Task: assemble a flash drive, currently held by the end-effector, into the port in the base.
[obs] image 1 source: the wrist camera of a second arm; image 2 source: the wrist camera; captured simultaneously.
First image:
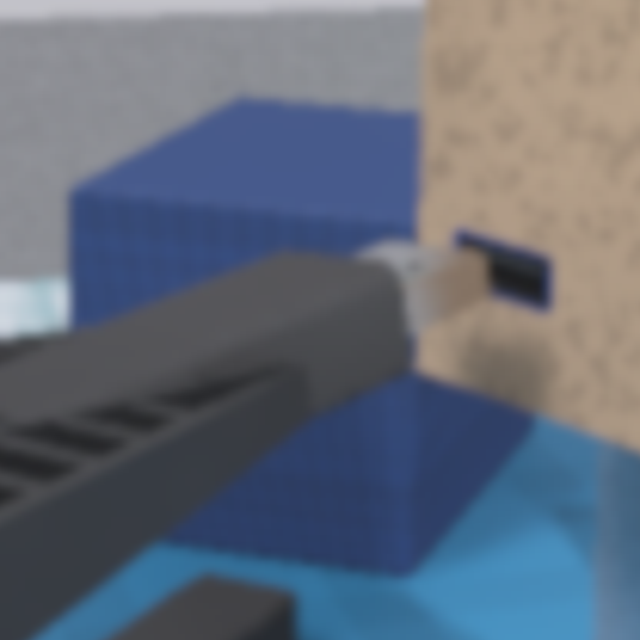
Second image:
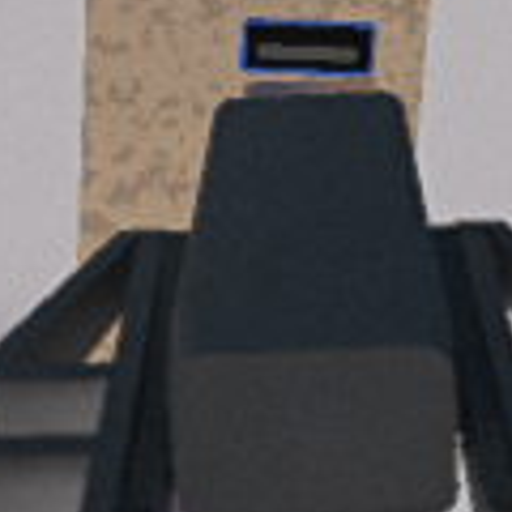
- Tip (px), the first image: (439, 269)
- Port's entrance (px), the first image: (502, 270)
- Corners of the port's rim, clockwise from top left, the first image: (457, 232), (549, 260), (548, 310), (456, 280)
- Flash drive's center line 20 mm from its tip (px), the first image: (282, 338)
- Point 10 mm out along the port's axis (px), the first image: (423, 291)
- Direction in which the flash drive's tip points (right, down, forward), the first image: [0.63, -0.19, 0.76]
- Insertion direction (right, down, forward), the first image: [0.69, -0.09, 0.71]
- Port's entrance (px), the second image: (308, 47)
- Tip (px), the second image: (310, 102)
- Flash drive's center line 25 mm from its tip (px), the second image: (311, 219)
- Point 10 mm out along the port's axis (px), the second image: (318, 90)
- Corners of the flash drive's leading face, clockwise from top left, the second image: (242, 81), (375, 75), (378, 123), (246, 129)
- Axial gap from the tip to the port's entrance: 9 mm
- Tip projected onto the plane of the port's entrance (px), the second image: (302, 65)
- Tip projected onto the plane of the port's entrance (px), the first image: (505, 252)
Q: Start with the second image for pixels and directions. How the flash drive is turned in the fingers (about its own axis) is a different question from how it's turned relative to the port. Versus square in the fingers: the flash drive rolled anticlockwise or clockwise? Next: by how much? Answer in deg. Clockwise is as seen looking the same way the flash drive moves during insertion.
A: 1° anticlockwise
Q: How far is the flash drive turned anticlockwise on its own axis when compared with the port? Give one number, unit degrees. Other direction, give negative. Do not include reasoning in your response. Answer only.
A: 7
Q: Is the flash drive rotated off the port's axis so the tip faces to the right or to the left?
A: Right
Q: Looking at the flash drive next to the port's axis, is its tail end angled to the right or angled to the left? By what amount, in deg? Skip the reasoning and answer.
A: 4° left
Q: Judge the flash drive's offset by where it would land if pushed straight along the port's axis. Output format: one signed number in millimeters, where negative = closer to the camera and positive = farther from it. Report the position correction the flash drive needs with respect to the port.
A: -2
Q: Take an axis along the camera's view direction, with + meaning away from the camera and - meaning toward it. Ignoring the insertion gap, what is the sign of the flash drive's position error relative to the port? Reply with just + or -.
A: +
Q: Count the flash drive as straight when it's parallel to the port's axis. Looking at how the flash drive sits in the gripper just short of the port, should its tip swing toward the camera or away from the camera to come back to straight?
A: Its tip should swing 6° toward the camera.
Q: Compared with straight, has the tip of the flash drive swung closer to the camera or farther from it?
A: farther
